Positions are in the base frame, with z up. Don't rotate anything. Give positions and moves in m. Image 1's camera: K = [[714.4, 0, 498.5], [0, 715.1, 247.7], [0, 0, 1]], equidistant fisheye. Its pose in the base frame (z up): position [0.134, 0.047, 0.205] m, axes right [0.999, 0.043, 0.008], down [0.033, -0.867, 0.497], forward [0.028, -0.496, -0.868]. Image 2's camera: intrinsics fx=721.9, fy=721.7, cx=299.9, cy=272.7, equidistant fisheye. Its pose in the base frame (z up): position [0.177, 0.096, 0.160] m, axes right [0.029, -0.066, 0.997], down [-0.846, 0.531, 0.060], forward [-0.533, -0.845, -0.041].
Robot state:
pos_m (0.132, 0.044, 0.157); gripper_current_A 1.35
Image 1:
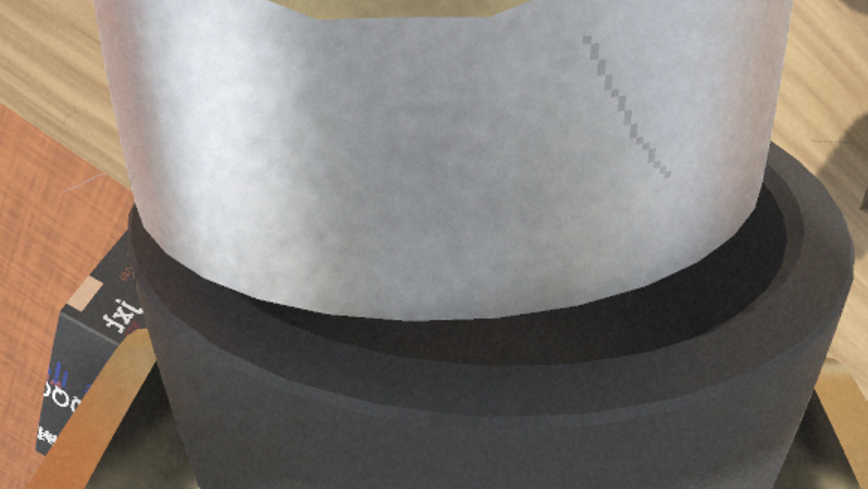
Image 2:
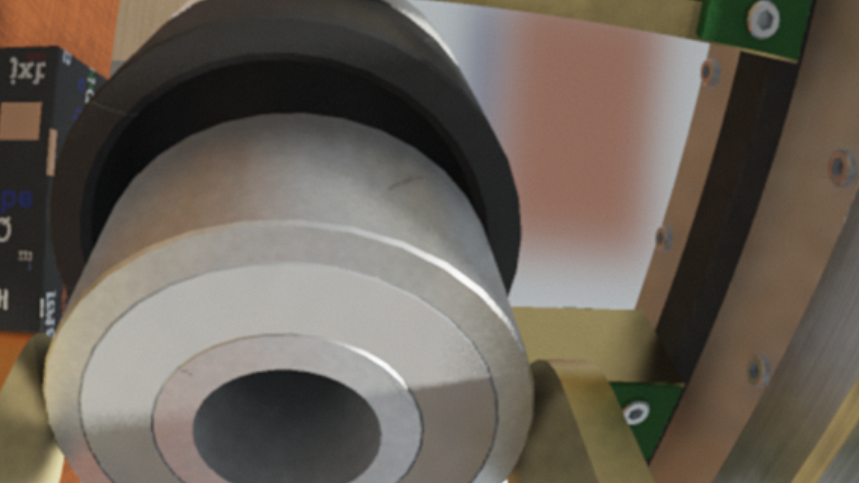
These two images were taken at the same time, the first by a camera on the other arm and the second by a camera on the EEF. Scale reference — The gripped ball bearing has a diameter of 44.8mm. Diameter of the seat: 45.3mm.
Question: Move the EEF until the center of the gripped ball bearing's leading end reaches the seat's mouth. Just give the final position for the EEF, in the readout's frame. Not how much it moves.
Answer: (0.136, 0.040, 0.155)
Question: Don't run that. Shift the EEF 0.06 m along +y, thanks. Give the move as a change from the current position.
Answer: (0.000, 0.060, 0.000)
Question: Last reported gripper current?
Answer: 1.35 A
